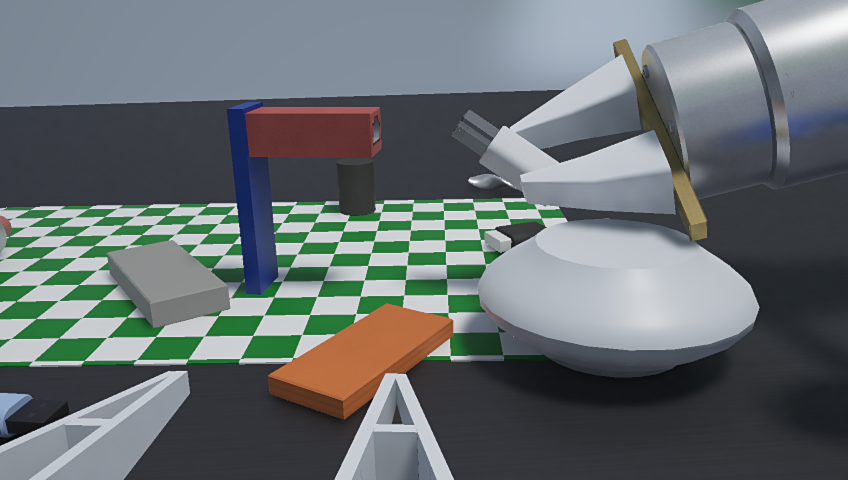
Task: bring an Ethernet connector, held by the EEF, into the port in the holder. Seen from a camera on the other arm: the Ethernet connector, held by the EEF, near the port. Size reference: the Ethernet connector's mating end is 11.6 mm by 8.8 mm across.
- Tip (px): x=460, y=122
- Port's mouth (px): x=376, y=132
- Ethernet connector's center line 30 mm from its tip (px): x=522, y=164
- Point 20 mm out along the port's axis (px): x=425, y=132
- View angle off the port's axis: 78°
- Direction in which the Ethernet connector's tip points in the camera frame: [-0.82, -0.57, 0.02]
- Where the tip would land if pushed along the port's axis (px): x=377, y=122
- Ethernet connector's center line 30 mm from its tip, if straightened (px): x=535, y=122
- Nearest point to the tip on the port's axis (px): x=459, y=132
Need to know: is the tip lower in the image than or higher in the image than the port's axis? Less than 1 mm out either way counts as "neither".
Higher
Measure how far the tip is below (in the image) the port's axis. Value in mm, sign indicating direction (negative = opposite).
-4
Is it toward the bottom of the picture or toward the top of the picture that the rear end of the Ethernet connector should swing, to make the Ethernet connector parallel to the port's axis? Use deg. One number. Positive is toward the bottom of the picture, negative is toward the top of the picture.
-34
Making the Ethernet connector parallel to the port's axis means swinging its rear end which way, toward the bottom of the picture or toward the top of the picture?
Up
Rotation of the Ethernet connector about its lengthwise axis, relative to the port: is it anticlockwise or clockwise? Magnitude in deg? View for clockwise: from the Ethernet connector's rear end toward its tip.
Anticlockwise, 31°
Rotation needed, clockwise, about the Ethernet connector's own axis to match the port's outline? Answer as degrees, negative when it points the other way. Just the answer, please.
31
